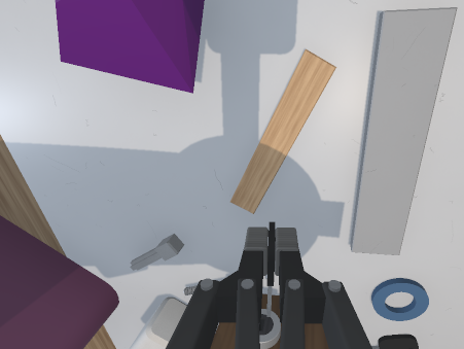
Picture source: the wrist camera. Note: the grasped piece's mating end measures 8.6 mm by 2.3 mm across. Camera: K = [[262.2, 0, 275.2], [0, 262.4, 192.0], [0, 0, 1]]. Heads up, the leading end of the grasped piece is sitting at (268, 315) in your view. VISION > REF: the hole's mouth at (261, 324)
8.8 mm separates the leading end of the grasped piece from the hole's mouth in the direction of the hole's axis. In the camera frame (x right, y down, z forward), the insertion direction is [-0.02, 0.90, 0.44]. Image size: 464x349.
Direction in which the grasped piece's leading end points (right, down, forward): [-0.04, 0.89, 0.45]
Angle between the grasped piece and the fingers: 89.9°
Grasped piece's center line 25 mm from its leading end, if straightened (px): (269, 284)
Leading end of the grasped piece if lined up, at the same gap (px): (261, 314)
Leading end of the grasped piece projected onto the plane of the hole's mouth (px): (268, 325)
